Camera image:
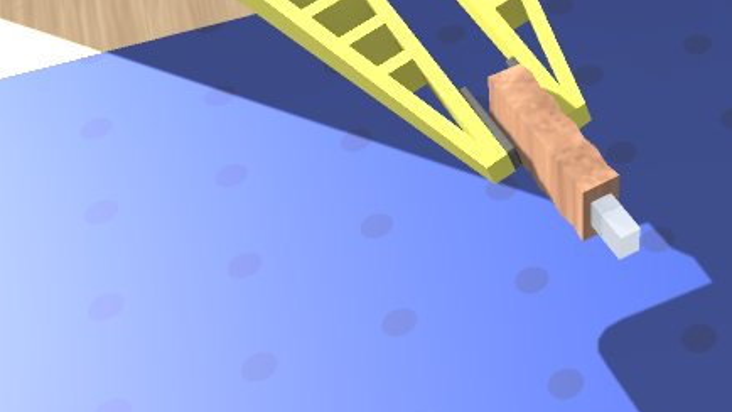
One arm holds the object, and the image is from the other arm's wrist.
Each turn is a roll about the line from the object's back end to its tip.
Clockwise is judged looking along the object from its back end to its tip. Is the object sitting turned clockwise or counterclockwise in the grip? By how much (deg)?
15 degrees counterclockwise

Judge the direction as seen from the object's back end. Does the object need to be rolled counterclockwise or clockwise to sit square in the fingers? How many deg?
15 degrees clockwise

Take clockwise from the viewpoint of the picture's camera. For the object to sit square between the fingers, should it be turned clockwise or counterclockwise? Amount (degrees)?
15 degrees counterclockwise
